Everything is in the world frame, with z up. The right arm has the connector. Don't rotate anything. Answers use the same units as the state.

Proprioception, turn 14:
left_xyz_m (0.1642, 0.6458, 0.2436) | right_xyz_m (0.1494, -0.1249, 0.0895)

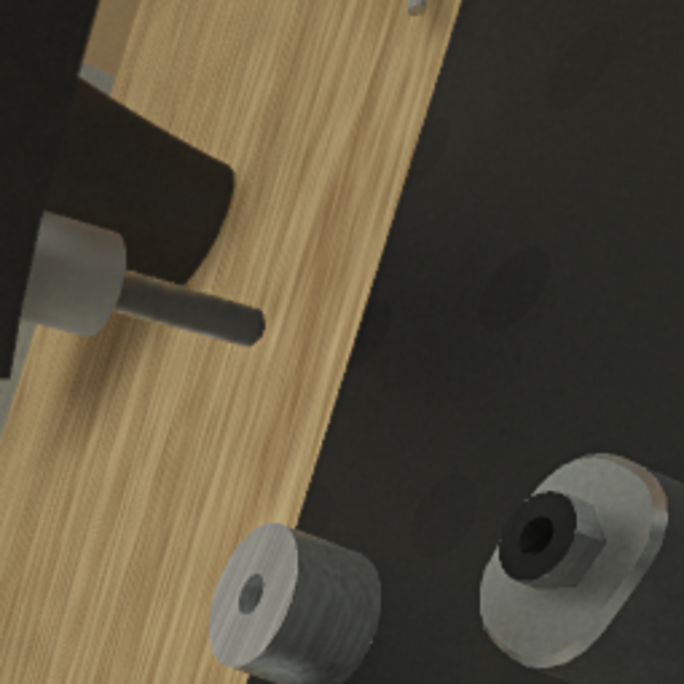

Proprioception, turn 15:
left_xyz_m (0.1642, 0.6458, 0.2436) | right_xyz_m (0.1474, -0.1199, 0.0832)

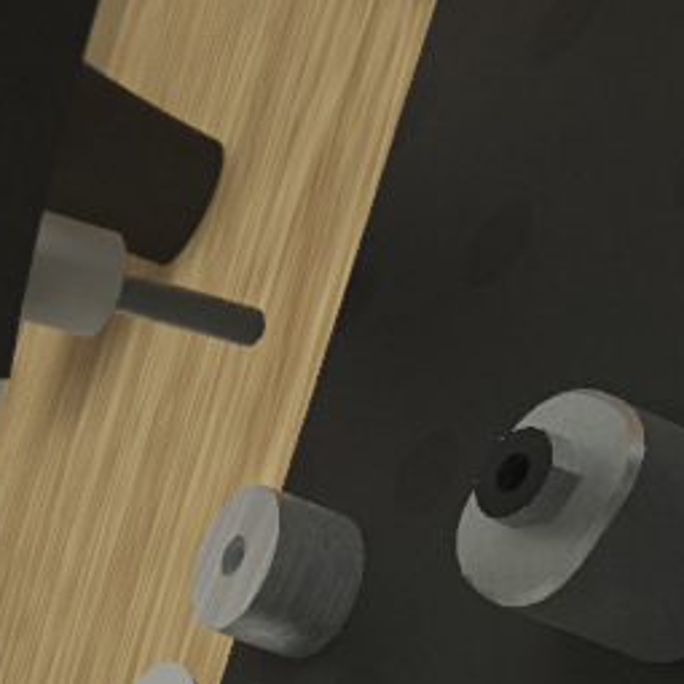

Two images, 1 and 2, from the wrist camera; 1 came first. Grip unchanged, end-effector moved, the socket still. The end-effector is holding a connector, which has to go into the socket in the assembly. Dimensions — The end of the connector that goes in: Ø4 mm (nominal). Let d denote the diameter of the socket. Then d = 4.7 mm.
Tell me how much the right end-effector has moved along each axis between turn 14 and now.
(-0.0020, 0.0050, -0.0063)
